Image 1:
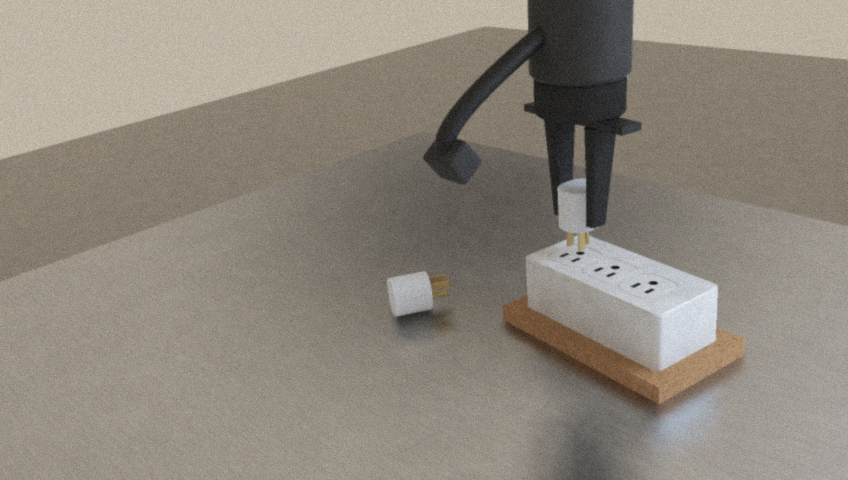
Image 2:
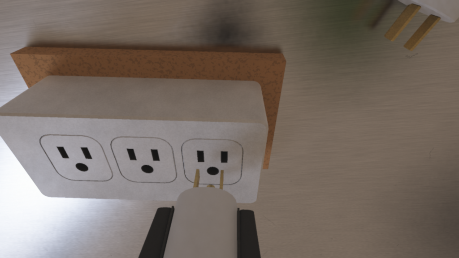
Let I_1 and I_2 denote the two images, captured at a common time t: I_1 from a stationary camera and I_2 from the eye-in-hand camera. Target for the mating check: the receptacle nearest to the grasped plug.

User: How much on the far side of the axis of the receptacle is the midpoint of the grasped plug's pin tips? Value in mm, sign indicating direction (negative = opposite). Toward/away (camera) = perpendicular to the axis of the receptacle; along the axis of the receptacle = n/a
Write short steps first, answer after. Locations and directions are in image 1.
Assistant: Image 1: leading end at [580, 246], receptacle at [574, 255]
Image 2: leading end at [210, 179], receptacle at [212, 163]
Let g be the gap along the axis, d the offset away from image 1's camera, and s the offset to the right in image 1
s ≈ 4.8 mm
In image 1 it looks 7.2 mm out along the axis: 0.91 g + 0.43 d = 7.2
In image 2 it looks -0.3 mm across the axis (right is positive): 0.79 d - 0.61 s = -0.3
Solving: g = 6.3 mm, d = 3.3 mm
So: 3.3

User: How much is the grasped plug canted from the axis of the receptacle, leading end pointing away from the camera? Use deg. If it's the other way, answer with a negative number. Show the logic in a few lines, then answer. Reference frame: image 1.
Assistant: Leading end at [580, 246]
50 mm back along its center line: [579, 186]
If it were straight, that would be at [579, 186]
The difference has a component of 0.0 px away from the camera
At about 0.47 px/mm, that's 0.0 / 0.47 = 0.0 mm
Its rear end leans asin(0.0 / 50) = 0° that way
So: 0
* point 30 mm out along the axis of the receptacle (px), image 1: [573, 220]
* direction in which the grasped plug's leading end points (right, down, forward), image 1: [0.09, 0.91, 0.41]
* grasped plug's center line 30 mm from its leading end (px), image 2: [204, 231]
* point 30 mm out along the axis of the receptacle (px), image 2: [207, 211]
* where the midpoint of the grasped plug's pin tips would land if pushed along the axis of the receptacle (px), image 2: [211, 170]
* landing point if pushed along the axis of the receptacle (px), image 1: [581, 253]
